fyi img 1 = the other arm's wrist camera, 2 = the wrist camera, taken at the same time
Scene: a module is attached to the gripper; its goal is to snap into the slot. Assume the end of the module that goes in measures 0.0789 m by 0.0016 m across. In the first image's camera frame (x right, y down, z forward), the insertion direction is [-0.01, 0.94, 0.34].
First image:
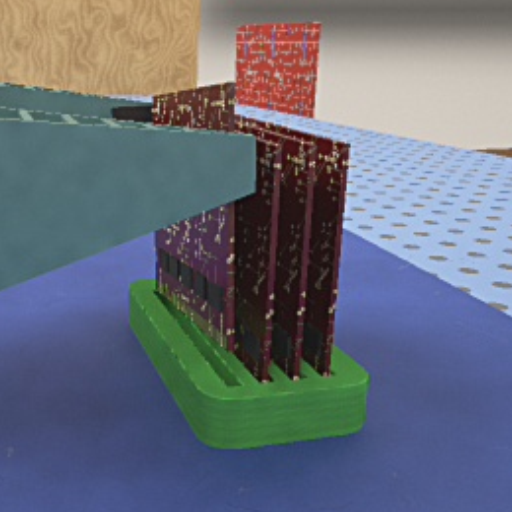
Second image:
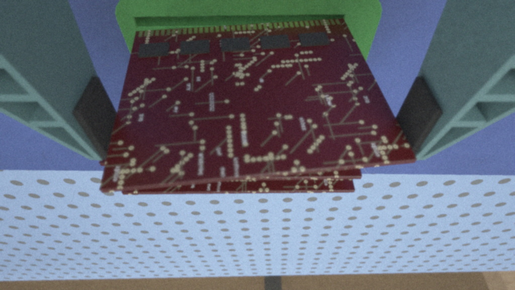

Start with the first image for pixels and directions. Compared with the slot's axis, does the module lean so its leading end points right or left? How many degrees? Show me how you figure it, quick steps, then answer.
Leading end at [188, 315]
50 mm back along its center line: [186, 150]
If it were straight, that would be at [190, 151]
The difference has a component of 4.3 px left
At about 3.46 px/mm, that's 4.3 / 3.46 = 1.2 mm
Its rear end leans asin(1.2 / 50) = 1° that way, so its leading end points right
Answer: 1 deg right
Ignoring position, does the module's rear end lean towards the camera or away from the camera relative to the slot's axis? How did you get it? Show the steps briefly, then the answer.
If it were straight, the module would be seen about 70° from end-on
It's seen about 75° from end-on
Its rear end leans 75 - 70 = 5° away from the camera, so its leading end points towards the camera
Answer: away
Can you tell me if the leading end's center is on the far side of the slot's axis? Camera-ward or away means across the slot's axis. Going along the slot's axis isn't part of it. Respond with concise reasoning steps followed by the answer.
The first image: leading end at [188, 315], slot at [190, 329]
The second image: leading end at [242, 26], slot at [239, 21]
Let g be the gap along the axis, d the offset away from the first image's camera, and s the offset to the right in the first image
s ≈ -0.8 mm
In the first image it looks 4.4 mm out along the axis: 0.93 g + 0.37 d = 4.4
In the second image it looks 1.2 mm across the axis (right is positive): 0.98 d - 0.18 s = 1.2
Solving: g = 4.3 mm, d = 1.1 mm
Answer: yes
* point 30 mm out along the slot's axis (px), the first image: [192, 235]
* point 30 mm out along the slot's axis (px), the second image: [236, 70]
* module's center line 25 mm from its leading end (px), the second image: [248, 68]
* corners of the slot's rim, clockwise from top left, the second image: [133, 17], [344, 15], [342, 24], [137, 27]
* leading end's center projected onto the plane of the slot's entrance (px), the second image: [242, 20]
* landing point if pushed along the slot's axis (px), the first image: [187, 328]
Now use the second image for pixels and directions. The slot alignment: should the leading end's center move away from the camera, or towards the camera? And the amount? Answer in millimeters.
0.6 mm away
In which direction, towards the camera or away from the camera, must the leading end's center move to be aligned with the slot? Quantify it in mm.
0.6 mm away
